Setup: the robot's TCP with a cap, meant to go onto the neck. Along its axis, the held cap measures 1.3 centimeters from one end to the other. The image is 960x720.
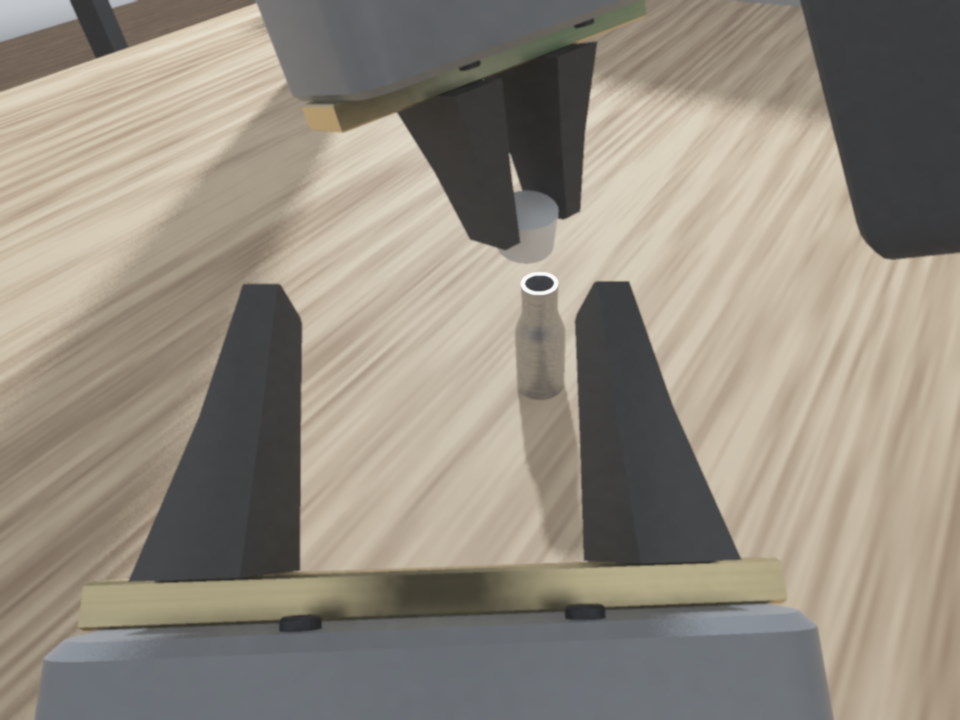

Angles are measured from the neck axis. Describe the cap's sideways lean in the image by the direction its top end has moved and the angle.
Right, 5°
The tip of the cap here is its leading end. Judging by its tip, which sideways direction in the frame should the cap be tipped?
Right
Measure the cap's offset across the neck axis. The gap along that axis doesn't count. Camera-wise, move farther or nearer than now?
Farther
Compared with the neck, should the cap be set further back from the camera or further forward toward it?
Further back
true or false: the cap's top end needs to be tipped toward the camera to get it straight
false
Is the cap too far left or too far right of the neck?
left
